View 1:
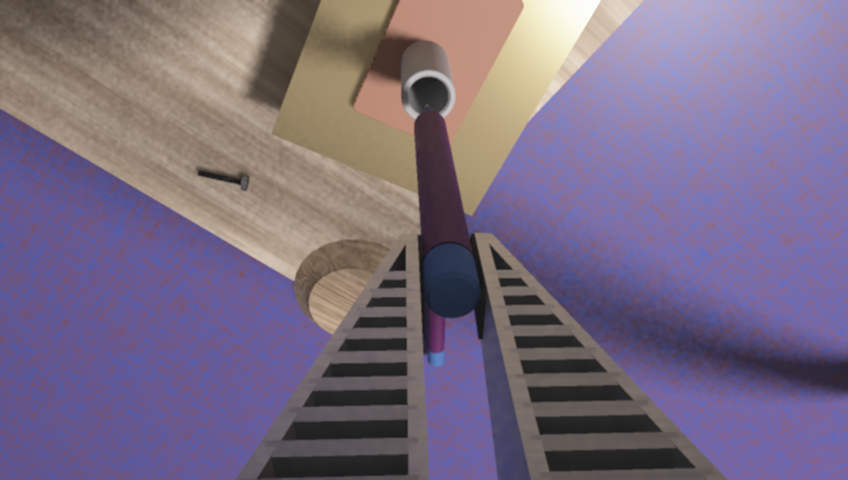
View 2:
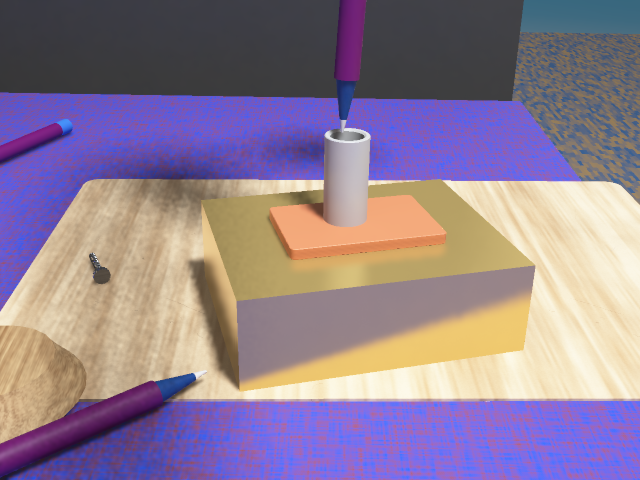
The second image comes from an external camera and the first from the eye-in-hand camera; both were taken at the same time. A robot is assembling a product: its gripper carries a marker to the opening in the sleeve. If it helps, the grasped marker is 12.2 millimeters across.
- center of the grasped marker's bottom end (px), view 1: (427, 105)
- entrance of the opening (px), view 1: (428, 97)
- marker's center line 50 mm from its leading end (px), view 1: (432, 148)
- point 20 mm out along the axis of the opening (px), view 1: (430, 115)
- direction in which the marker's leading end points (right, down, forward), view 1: [-0.04, -0.47, 0.88]
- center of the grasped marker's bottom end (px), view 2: (342, 132)
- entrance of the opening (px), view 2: (347, 134)
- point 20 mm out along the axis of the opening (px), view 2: (348, 94)
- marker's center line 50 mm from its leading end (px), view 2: (350, 28)
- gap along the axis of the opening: 2 mm
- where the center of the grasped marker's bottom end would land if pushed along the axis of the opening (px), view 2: (342, 135)
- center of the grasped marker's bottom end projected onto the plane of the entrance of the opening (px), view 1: (426, 104)
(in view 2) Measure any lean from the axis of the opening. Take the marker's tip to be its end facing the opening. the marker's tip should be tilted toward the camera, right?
no
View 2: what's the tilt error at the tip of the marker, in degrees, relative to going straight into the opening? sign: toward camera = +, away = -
+3°
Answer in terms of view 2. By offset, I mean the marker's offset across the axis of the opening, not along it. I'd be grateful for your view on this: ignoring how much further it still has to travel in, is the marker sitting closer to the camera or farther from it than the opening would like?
closer
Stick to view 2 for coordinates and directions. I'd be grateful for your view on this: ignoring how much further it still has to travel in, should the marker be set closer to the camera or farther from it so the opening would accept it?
farther
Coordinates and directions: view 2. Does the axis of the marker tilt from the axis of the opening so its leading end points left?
yes
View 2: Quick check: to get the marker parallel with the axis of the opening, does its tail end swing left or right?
left
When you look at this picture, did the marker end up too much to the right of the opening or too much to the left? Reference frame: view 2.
left
